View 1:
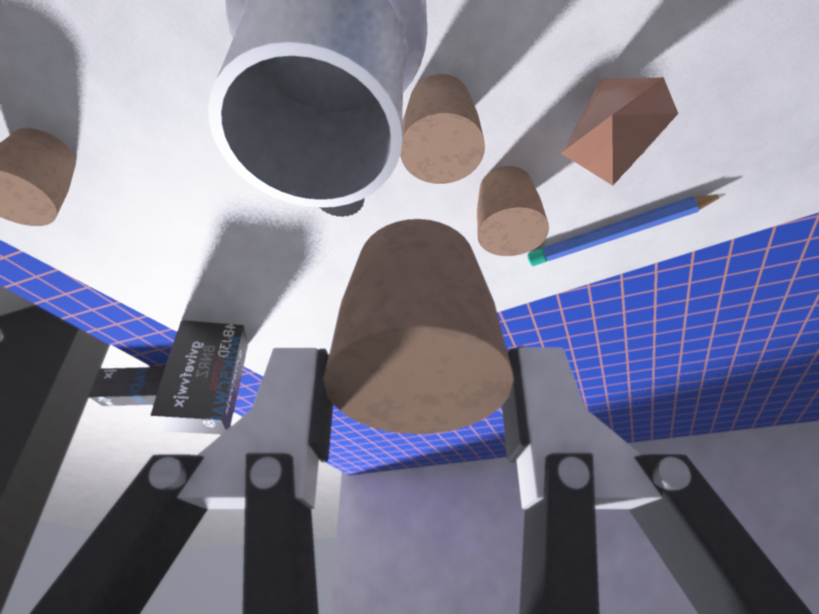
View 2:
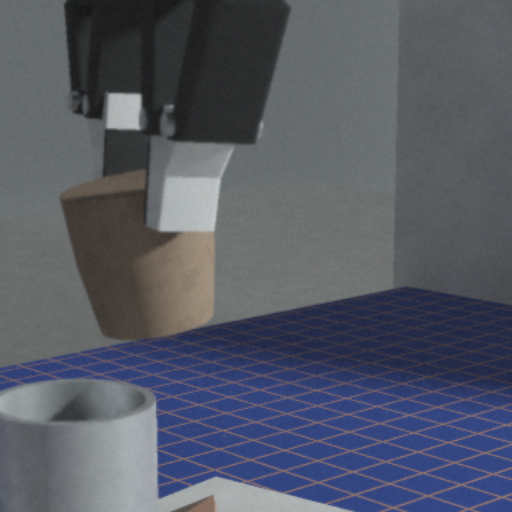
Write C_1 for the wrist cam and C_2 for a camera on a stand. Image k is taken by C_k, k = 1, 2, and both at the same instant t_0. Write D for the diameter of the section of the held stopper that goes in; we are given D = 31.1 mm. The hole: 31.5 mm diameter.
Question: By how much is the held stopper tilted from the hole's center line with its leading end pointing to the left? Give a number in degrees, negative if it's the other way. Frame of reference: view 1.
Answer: -1
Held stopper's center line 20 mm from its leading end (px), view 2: [142, 236]
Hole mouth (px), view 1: [308, 138]
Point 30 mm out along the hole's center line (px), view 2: [65, 258]
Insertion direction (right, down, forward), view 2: [0.02, 0.97, 0.25]
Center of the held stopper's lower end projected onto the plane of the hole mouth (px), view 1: [416, 231]
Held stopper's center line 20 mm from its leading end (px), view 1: [417, 335]
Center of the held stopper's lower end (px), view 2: [157, 322]
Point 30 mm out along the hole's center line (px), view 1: [284, 259]
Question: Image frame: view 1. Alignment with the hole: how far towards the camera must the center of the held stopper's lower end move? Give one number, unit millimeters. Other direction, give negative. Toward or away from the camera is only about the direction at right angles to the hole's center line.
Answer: 23
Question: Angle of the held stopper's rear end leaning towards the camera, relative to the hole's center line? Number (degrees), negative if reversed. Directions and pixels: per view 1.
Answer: 9
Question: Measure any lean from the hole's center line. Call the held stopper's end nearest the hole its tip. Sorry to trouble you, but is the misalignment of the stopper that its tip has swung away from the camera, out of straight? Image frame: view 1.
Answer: Yes
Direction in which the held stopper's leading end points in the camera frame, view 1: [0.00, -0.72, 0.69]
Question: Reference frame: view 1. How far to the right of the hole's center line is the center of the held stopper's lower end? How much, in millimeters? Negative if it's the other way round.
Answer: 24
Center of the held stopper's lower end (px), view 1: [416, 265]
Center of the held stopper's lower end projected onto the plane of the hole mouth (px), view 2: [158, 366]
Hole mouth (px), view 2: [70, 400]
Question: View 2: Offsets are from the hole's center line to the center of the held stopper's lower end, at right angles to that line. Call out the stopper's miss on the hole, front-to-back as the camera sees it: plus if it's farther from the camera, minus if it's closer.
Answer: +27 mm
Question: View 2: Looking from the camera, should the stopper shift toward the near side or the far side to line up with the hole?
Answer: Near side
